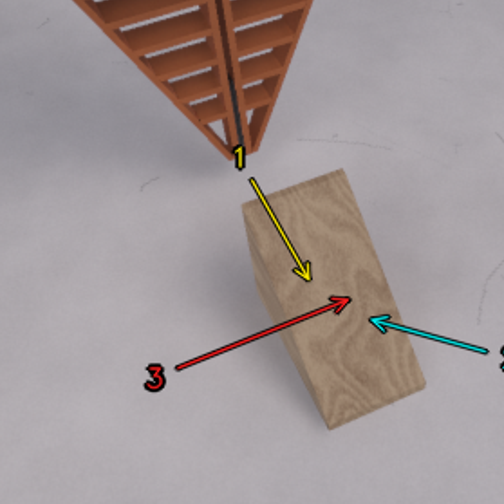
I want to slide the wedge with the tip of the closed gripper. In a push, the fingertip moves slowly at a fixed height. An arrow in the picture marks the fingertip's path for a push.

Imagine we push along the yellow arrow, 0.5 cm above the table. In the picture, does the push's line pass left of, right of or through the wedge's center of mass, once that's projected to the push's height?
Through it

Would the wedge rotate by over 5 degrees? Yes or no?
No
